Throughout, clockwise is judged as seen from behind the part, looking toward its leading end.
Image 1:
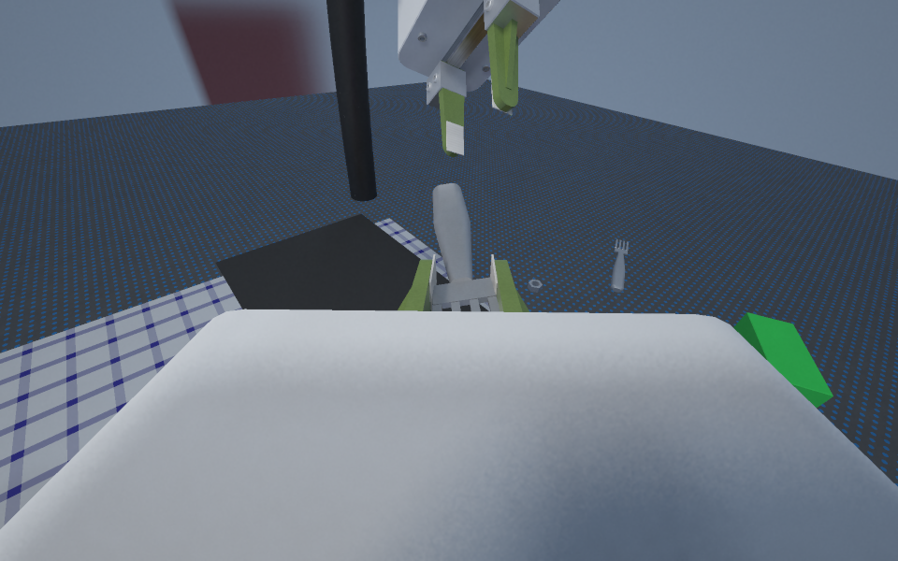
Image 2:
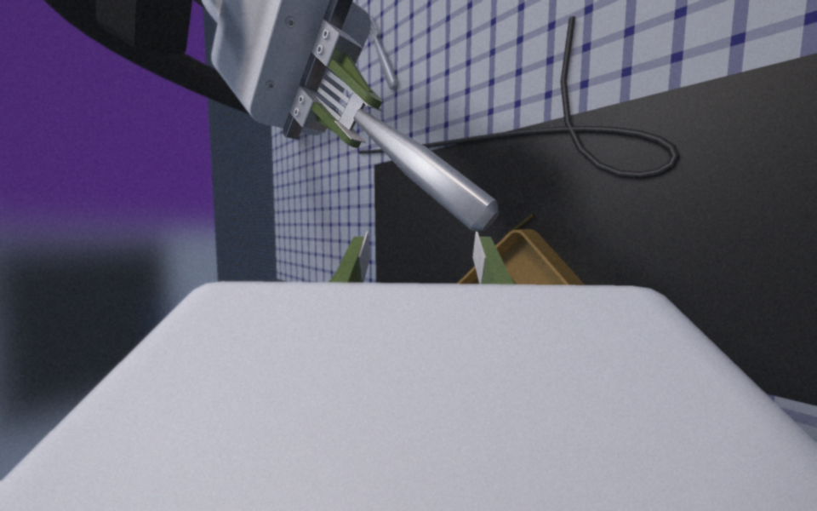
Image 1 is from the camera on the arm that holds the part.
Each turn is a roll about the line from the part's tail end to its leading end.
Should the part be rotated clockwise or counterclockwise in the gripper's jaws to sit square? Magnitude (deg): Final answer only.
clockwise, 7.1°
